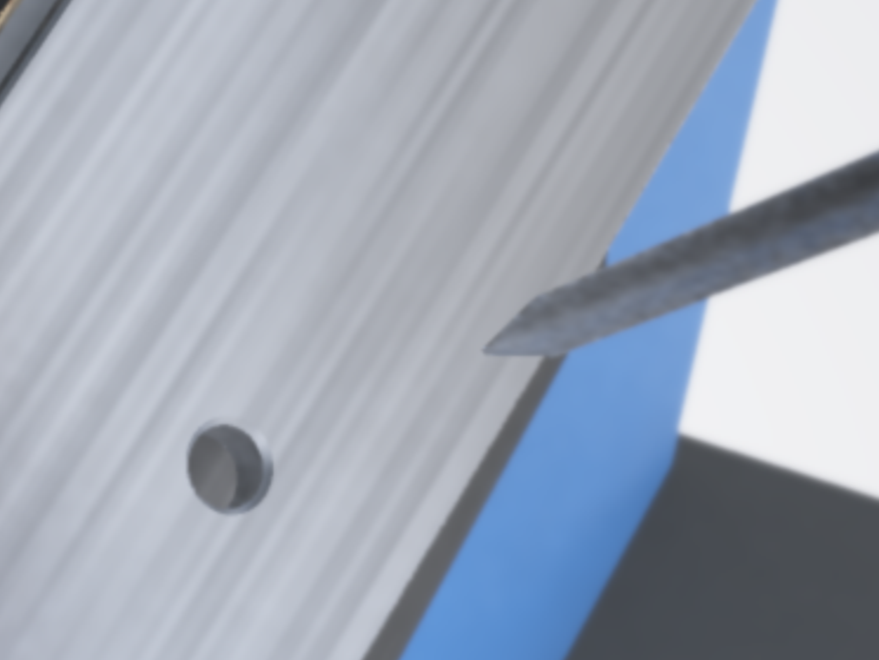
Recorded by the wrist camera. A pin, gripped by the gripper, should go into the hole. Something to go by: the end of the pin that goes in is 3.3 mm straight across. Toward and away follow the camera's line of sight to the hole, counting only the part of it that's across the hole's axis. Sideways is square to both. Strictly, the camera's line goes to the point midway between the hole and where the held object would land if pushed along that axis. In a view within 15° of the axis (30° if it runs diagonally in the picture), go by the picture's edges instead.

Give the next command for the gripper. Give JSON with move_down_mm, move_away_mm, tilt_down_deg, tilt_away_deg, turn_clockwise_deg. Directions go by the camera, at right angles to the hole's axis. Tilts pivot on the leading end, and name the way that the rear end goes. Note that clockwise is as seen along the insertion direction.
{"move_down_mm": 0.8, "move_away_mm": 0.4, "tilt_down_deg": 0, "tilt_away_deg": 0, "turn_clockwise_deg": 0}
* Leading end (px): [486, 350]
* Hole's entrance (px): [229, 465]
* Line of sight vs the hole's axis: 34°
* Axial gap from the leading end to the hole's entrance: 26.7 mm
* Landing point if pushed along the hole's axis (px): [221, 455]
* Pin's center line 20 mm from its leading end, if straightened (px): [792, 229]
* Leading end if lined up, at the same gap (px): [496, 362]
